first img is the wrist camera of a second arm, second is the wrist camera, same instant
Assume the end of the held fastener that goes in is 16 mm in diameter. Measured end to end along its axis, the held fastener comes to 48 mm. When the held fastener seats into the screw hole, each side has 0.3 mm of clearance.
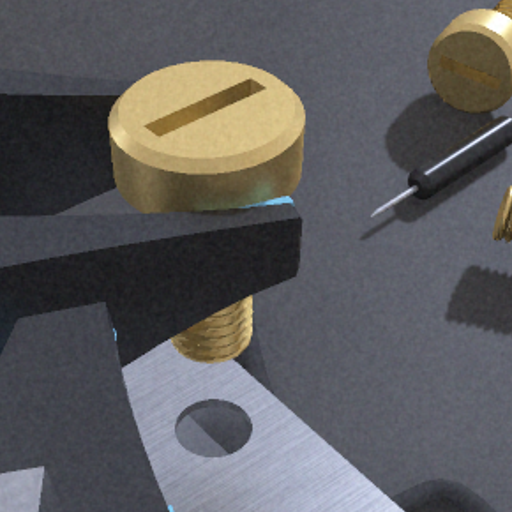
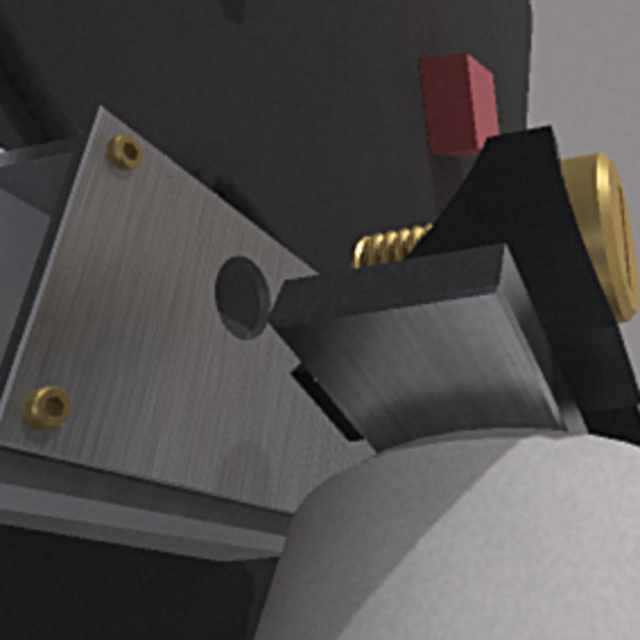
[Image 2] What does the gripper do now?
It's lined up and straight, so slide it straight in.
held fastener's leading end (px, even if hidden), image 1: [210, 336]
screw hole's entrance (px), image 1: [213, 427]
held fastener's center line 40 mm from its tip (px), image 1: [207, 153]
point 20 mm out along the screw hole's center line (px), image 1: [211, 360]
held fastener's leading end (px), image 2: [371, 277]
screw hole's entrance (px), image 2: [244, 297]
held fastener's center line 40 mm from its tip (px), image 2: [579, 242]
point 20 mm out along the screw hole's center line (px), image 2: [339, 282]
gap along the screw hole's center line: 26.5 mm
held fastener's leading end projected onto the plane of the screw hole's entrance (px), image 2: [244, 298]
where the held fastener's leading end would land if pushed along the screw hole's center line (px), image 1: [213, 427]
